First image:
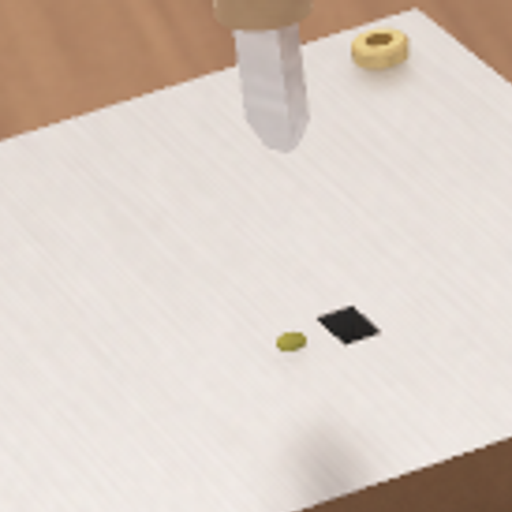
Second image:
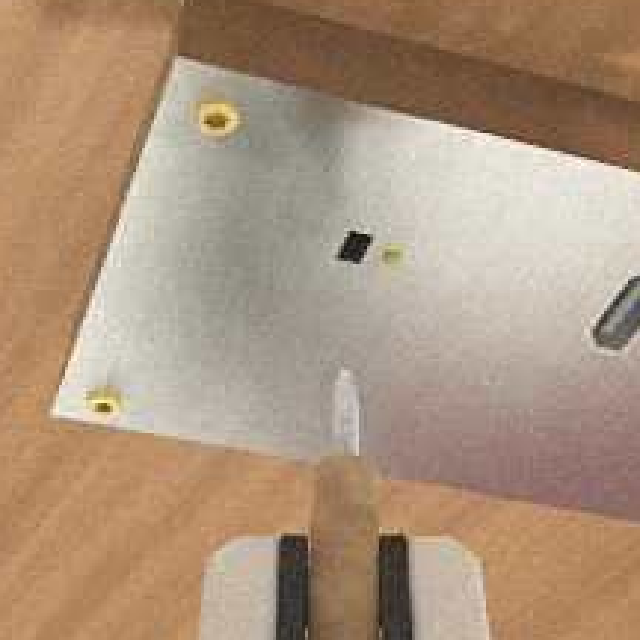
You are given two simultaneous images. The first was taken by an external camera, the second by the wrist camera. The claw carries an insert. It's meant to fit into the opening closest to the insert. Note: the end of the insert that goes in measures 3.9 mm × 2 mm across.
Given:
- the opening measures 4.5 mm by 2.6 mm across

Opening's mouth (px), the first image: [348, 325]
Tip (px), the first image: [281, 147]
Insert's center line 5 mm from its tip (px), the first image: [272, 78]
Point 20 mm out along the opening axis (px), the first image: [309, 52]
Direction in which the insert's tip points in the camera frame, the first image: [0.11, 0.81, 0.58]
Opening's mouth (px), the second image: [354, 247]
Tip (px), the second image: [346, 375]
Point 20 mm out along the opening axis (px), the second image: [358, 429]
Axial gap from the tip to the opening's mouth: 11.3 mm
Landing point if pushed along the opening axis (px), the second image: [345, 280]
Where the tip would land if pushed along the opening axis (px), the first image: [303, 297]

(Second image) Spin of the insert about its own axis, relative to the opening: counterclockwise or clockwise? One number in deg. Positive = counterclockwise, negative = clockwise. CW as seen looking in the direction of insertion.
25

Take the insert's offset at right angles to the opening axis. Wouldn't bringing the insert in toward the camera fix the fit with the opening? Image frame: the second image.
Yes

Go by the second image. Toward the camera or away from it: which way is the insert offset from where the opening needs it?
Away

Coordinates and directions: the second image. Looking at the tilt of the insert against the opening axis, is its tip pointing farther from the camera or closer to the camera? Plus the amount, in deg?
0°

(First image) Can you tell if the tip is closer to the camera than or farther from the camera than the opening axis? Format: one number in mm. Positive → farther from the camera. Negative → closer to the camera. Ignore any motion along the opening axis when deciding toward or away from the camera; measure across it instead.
4.8

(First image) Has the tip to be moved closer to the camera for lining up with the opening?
Yes

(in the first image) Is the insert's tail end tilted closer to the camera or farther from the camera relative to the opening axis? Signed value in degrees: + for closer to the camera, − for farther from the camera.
0
